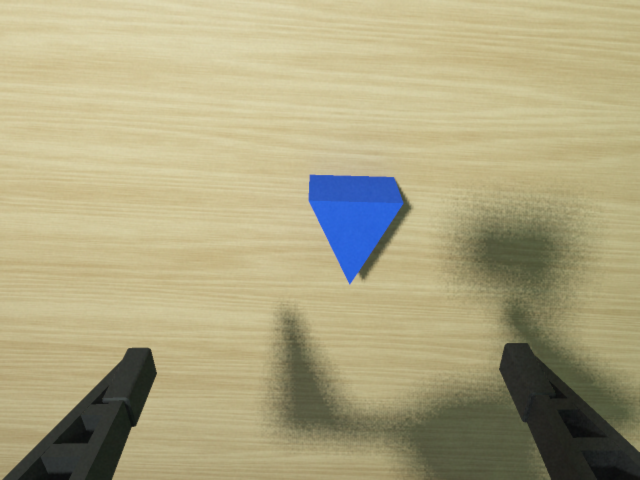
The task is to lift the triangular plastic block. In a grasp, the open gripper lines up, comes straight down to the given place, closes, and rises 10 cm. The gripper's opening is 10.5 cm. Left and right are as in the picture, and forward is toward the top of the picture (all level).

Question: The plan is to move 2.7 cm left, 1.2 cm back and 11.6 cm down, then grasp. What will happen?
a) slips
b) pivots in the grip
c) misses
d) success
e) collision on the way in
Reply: e
